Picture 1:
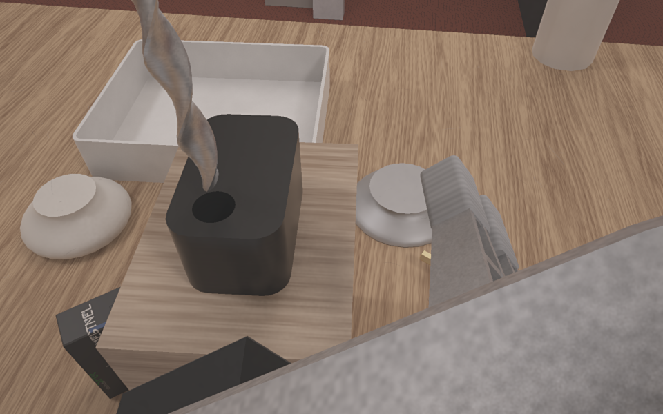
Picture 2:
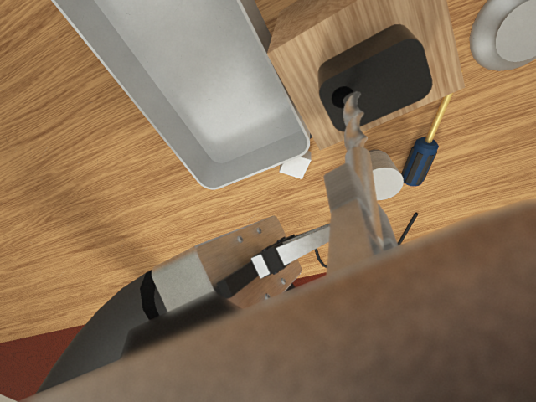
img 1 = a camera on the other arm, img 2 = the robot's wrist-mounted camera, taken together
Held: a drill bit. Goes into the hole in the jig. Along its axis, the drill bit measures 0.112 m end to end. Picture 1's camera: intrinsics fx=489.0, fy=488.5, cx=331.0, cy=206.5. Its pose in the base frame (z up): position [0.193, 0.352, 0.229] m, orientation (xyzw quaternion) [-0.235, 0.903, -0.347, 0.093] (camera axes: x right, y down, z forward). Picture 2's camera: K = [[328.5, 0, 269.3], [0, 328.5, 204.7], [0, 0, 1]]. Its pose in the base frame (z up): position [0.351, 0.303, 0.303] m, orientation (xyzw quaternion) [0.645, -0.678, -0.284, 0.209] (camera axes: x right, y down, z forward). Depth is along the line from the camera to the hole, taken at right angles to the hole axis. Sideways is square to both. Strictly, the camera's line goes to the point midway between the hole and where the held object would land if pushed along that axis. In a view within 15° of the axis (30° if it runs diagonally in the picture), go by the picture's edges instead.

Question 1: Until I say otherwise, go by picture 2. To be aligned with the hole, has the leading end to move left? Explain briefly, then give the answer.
Leading end at [352, 97], hole at [342, 97]
Gap along the axis ≈ 6.8 mm
Pushed straight in, it lands at [350, 92]
Its miss has a component of 8.8 px right
Scale that way ≈ 1.85 px/mm
Offset = 8.8 / 1.85 = 4.8 mm
So: yes

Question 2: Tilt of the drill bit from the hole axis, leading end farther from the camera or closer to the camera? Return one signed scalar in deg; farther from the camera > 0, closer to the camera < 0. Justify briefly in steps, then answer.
Leading end at [352, 97]
50 mm back along its center line: [356, 142]
If it were straight, that would be at [364, 144]
The difference has a component of 4.1 px closer to the camera
At about 1.99 px/mm, that's 4.1 / 1.99 = 2.1 mm
Its tail end leans asin(2.1 / 50) = 2° that way, so its leading end points farther from the camera
So: 2

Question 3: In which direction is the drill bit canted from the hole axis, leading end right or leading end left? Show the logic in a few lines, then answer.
Leading end at [352, 97]
50 mm back along its center line: [356, 142]
If it were straight, that would be at [364, 144]
The difference has a component of 7.4 px left
At about 2.43 px/mm, that's 7.4 / 2.43 = 3.0 mm
Its tail end leans asin(3.0 / 50) = 3° that way, so its leading end points right
So: right

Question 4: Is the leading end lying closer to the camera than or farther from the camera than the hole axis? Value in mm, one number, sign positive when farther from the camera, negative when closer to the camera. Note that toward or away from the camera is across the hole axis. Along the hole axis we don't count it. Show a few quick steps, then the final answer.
Picture 2: leading end at [352, 97], hole at [342, 97]
Picture 1: leading end at [210, 178], hole at [213, 206]
Let g be the gap along the axis, d the offset away from picture 2's camera, and s the offset to the right in picture 2
s ≈ 4.7 mm
In picture 2 it looks 1.1 mm out along the axis: 0.4 g + 0.91 d - 0.03 s = 1.1
In picture 1 it looks 8.2 mm out along the axis: 0.69 g - 0.39 d + 0.6 s = 8.2
Solving: g = 6.9 mm, d = -1.7 mm
So: -1.7
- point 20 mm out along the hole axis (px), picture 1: [200, 157]
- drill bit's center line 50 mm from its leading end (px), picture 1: [153, 25]
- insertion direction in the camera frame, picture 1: [0.01, 0.67, 0.74]
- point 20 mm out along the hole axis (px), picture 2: [346, 113]
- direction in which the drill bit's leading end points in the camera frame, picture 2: [0.15, -0.64, 0.76]
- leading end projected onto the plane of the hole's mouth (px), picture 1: [214, 194]

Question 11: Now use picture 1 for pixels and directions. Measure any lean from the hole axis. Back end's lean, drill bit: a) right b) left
b
